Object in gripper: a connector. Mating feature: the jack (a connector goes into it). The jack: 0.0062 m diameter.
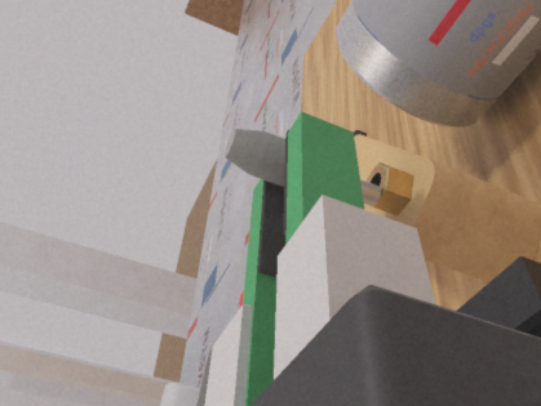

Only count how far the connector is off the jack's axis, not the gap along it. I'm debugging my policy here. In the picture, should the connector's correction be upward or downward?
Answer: Upward

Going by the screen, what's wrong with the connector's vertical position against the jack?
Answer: It's low

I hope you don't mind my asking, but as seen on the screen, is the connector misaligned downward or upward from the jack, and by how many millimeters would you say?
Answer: Downward, 3.1 mm

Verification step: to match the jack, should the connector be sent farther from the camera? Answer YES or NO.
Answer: YES

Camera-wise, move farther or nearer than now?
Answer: Farther
